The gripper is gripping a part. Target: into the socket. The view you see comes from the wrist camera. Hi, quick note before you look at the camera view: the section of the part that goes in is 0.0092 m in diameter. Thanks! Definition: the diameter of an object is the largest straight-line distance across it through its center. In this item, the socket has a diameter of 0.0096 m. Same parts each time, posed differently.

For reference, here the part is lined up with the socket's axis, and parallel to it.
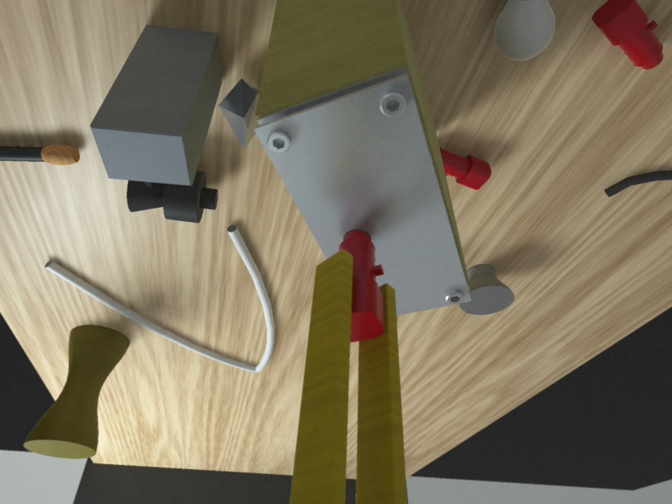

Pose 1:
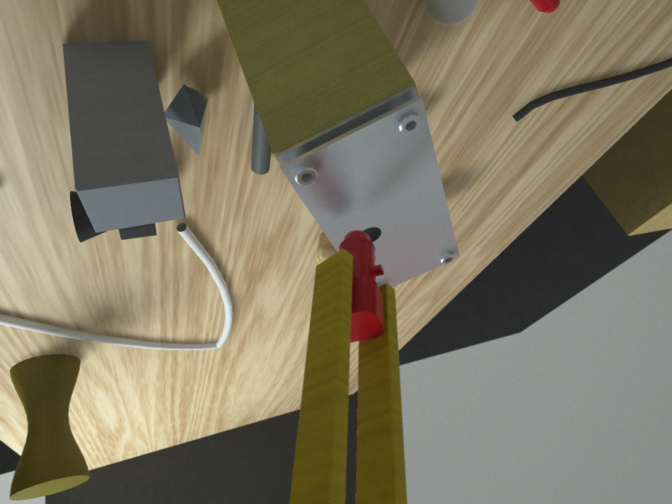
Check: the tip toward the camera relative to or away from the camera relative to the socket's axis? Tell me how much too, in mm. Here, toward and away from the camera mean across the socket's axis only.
Toward, 12.0 mm
